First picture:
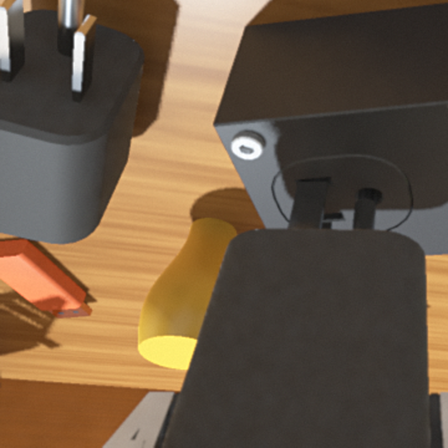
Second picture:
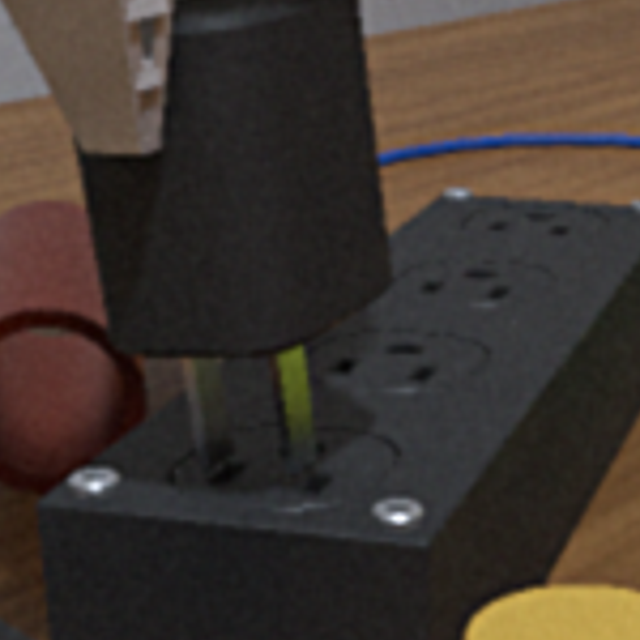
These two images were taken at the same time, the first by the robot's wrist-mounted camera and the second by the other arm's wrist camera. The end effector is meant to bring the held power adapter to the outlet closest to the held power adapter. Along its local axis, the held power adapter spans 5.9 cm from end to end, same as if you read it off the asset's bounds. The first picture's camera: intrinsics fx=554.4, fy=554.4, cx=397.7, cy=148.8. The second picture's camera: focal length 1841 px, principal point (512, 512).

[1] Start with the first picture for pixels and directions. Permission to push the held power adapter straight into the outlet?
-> No. Tilt the held power adapter's back end 2° right and 6° away from the camera, pivoting on its tip. Twist it 7° counterclockwise, as seen from its back end. Move the held power adapter 0.9 mm right and 0.6 mm away from the camera. Then push it straight in.
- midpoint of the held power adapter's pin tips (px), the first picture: (339, 204)
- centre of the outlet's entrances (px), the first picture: (343, 199)
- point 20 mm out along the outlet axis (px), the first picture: (337, 277)
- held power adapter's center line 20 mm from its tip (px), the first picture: (328, 278)
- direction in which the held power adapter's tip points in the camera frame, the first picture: [0.02, -0.65, 0.76]
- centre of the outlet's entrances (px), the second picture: (286, 464)
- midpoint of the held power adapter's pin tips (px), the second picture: (278, 452)
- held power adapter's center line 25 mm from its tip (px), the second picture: (250, 270)
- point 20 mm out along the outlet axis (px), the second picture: (280, 320)
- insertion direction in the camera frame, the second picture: [-0.01, 0.93, 0.38]
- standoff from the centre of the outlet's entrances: 1.9 mm
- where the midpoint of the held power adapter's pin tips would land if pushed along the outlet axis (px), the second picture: (278, 465)
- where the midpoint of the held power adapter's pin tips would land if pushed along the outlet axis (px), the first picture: (339, 197)
